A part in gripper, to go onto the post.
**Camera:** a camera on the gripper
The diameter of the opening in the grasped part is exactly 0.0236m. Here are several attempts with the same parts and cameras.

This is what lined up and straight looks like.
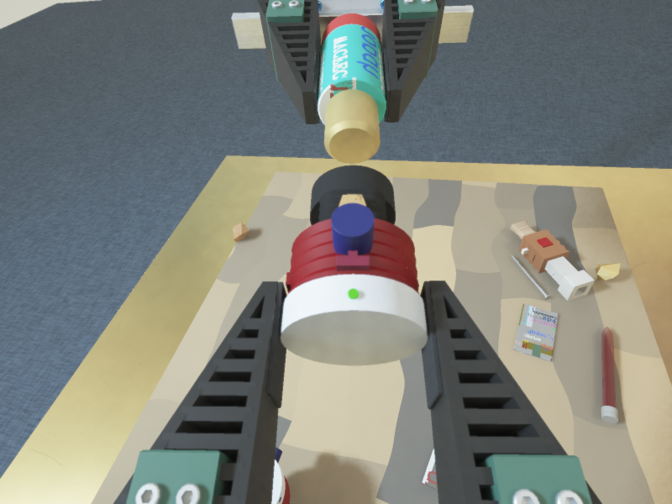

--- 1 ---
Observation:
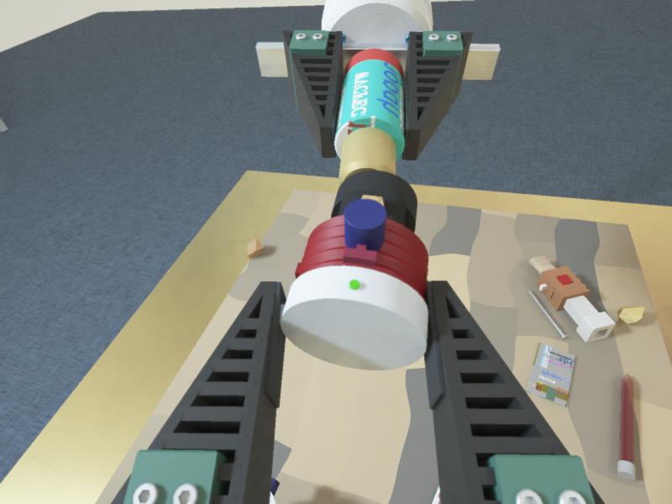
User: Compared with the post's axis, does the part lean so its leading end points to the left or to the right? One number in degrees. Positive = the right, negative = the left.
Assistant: +6

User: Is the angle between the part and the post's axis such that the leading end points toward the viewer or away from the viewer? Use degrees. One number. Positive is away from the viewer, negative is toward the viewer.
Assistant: +3

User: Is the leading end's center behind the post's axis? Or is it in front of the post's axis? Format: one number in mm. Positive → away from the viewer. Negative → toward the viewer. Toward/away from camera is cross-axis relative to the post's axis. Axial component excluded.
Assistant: -2.7
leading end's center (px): (376, 201)
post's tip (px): (366, 185)
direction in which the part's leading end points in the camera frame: [0.19, -0.77, 0.61]

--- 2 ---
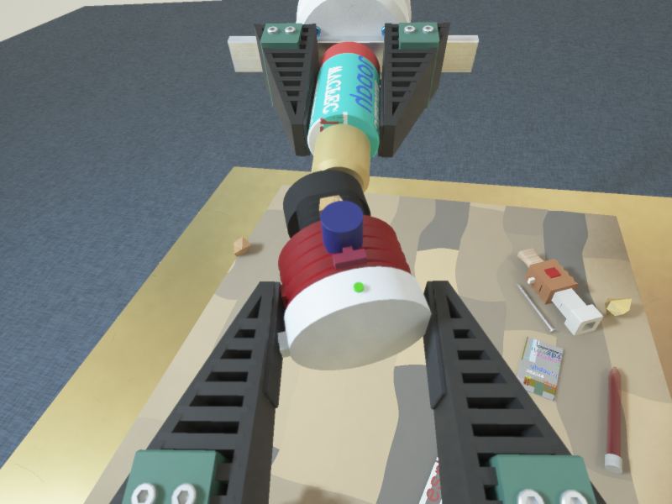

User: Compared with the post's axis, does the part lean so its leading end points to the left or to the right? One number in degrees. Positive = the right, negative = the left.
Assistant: -16

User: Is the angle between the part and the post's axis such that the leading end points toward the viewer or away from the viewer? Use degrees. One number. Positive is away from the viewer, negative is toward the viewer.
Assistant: +4

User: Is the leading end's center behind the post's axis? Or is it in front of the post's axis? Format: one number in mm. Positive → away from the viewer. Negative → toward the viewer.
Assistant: +0.7
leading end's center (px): (323, 201)
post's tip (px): (339, 184)
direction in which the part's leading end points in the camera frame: [-0.22, -0.77, 0.60]

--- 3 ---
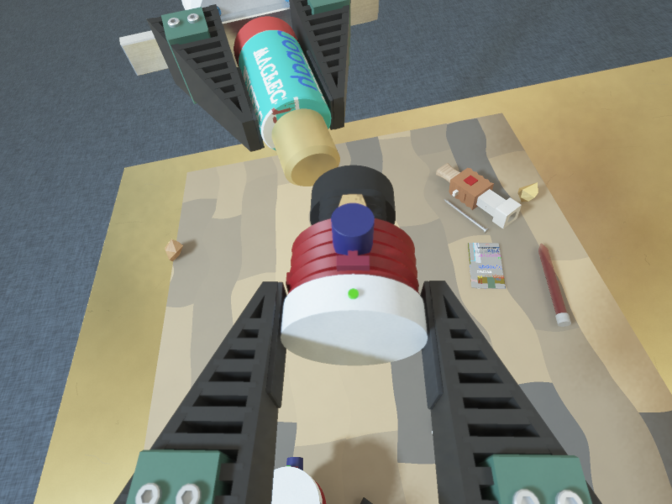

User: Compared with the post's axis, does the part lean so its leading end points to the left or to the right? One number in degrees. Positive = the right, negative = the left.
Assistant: +17

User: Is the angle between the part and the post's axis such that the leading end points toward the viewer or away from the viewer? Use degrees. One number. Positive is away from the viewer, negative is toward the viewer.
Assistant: +11
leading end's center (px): (352, 194)
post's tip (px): (314, 170)
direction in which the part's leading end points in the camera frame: [0.02, -0.83, 0.56]

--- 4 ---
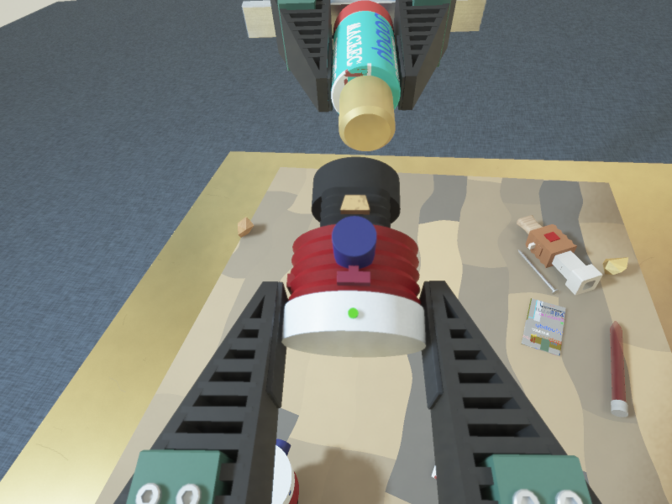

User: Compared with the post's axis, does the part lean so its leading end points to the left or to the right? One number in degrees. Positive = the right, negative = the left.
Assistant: +2

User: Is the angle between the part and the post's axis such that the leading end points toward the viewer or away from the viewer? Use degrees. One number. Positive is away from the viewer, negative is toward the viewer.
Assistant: -10

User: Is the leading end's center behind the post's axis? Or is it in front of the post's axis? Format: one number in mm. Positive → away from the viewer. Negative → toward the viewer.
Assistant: -3.3
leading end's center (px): (356, 182)
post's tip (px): (367, 133)
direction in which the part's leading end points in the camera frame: [0.04, -0.92, 0.40]

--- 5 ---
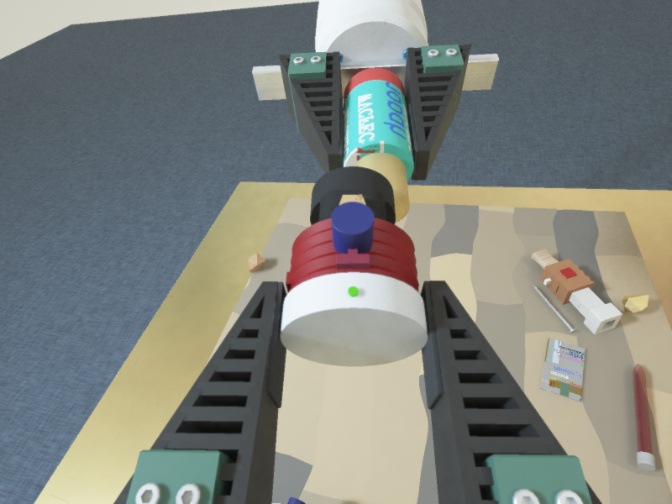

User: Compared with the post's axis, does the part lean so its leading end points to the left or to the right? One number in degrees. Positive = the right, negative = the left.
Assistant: 0

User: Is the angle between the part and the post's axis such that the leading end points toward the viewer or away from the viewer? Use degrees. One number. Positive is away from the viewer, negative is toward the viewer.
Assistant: 0

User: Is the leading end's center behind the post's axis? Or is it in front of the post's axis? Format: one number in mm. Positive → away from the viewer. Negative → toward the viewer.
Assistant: -10.7
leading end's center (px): (352, 196)
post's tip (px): (380, 212)
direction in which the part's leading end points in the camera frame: [0.02, -0.82, 0.58]

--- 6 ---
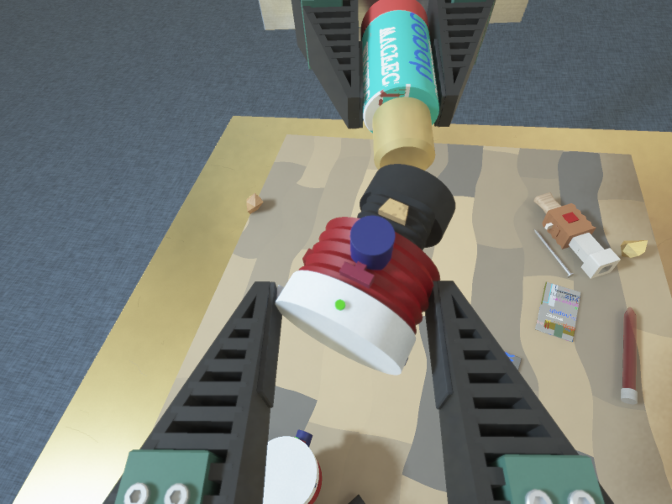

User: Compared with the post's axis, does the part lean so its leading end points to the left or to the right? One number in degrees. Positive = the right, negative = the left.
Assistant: +27

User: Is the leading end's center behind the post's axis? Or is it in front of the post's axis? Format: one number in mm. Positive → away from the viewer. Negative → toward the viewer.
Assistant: -2.6
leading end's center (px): (413, 194)
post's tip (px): (404, 163)
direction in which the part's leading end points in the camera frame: [0.47, -0.81, 0.35]

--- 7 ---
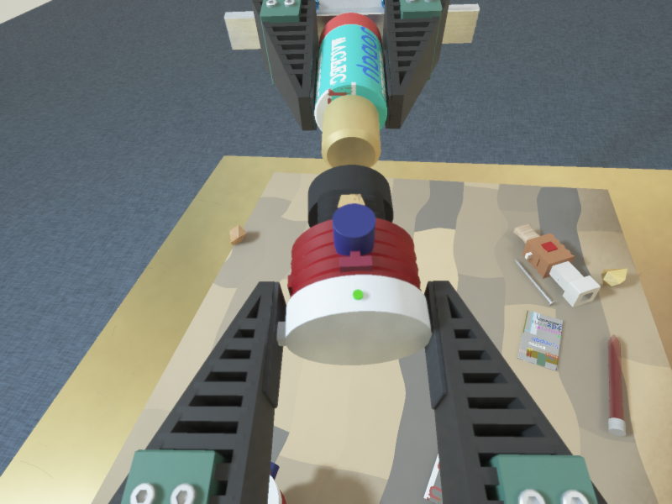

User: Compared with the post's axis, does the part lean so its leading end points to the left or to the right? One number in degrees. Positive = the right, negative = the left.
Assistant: -3

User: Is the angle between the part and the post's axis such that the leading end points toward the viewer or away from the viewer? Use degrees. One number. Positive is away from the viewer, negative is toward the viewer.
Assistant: 0

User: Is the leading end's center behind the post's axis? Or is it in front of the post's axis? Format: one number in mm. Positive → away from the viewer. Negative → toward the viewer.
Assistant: +4.3
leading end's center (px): (349, 194)
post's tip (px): (351, 156)
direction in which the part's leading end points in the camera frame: [-0.03, -0.83, 0.55]
